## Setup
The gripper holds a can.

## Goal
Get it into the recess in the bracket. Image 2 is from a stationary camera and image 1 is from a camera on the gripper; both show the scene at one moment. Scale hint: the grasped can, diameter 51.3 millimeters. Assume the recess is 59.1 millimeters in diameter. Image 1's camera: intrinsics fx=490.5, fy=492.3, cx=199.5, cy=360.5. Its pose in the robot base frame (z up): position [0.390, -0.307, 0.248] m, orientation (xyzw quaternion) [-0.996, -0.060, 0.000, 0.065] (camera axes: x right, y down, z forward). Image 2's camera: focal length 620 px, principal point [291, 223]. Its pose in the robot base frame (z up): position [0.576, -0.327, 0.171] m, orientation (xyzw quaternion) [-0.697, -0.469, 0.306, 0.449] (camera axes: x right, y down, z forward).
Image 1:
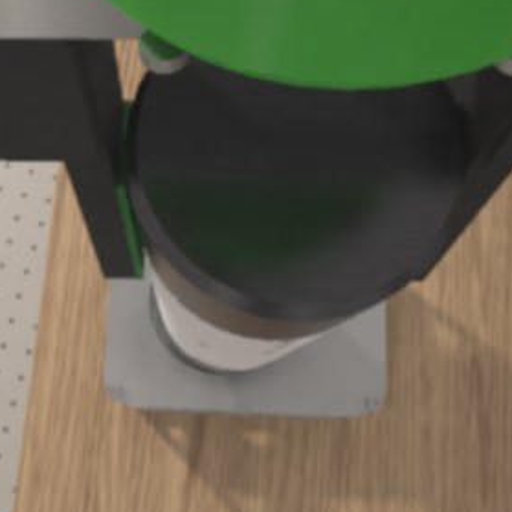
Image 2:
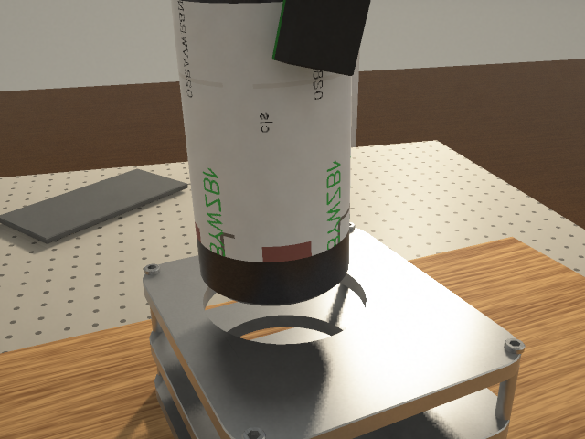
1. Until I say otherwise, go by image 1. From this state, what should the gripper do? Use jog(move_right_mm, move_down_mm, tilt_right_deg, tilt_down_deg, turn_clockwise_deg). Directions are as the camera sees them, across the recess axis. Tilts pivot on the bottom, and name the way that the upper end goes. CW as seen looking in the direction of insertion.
jog(-2.3, -5.0, -1, -2, 0)
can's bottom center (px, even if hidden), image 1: [230, 305]
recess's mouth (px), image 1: [221, 301]
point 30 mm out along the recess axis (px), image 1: [226, 279]
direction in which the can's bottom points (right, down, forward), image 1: [-0.03, 0.09, 1.00]
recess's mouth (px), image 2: [284, 296]
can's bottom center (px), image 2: [274, 267]
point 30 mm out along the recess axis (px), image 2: [283, 220]
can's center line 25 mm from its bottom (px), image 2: [271, 202]
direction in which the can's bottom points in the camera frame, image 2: [0.03, 0.90, 0.44]
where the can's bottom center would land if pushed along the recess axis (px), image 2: [275, 302]
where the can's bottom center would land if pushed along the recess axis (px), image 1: [227, 313]
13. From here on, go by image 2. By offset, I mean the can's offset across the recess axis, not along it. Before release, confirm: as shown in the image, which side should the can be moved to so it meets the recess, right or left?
Right
